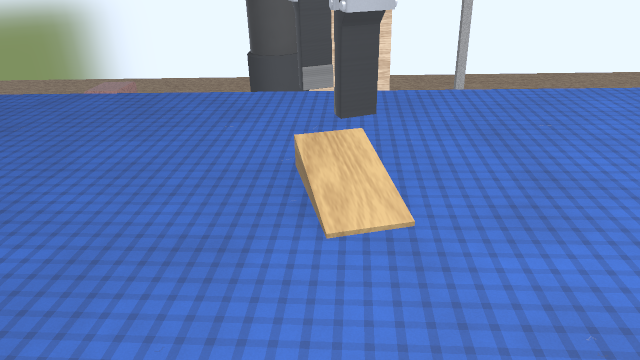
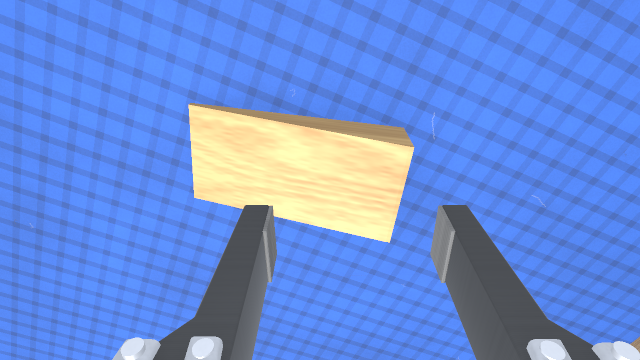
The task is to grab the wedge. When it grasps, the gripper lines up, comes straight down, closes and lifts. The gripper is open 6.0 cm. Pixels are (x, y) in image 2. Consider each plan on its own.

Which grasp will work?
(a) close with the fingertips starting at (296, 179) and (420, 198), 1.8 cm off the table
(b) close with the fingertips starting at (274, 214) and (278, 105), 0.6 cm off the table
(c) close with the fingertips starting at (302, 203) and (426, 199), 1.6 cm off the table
(b)
